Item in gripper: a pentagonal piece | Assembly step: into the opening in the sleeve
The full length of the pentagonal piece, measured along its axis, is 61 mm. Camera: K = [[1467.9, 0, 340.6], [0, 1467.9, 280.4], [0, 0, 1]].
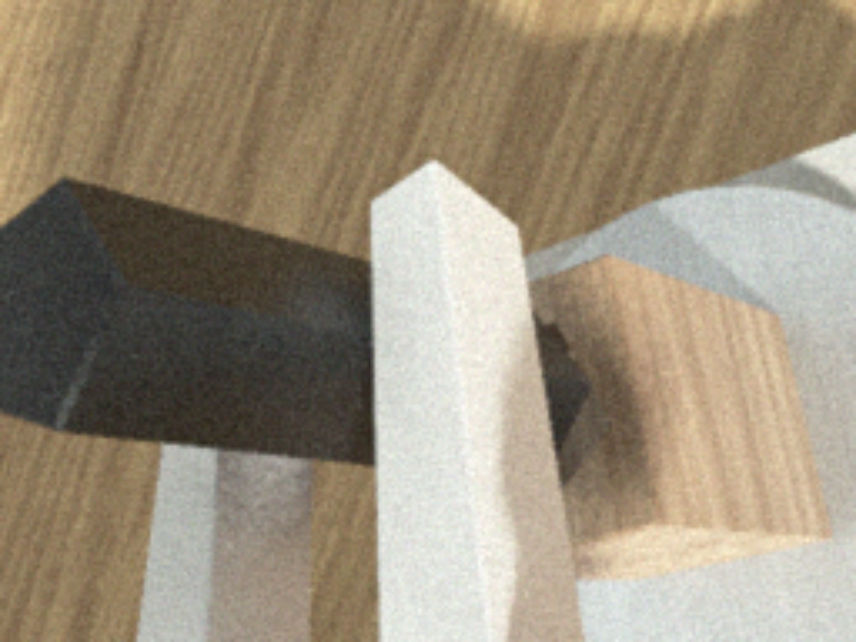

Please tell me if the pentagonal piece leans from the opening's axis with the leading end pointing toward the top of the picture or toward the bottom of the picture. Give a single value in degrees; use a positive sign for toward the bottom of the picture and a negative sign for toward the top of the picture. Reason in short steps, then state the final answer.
Leading end at (513, 398)
50 mm back along its center line: (143, 329)
If it were straight, that would be at (143, 329)
The difference has a component of 0.0 px toward the bottom of the picture
At about 13.58 px/mm, that's 0.0 / 13.58 = 0.0 mm
Its rear end leans asin(0.0 / 50) = 0° that way
=> 0
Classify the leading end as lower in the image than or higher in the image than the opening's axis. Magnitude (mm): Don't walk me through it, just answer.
Higher, 2.0 mm
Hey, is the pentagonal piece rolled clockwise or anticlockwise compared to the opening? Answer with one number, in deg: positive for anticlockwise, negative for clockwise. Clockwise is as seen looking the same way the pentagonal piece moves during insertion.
11
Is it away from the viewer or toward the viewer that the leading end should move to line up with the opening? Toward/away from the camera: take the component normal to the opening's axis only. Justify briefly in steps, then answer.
Leading end at (513, 398), opening at (519, 418)
Gap along the axis ≈ 7.4 mm
Pushed straight in, it lands at (552, 405)
Its miss has a component of 30.9 px toward the viewer
Scale that way ≈ 8.19 px/mm
Offset = 30.9 / 8.19 = 3.8 mm
=> Away
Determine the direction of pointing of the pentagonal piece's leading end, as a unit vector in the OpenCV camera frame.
[0.63, 0.16, 0.76]
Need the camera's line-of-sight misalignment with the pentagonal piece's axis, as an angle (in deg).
33 degrees
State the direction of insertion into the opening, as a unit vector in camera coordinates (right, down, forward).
[0.63, 0.16, 0.76]
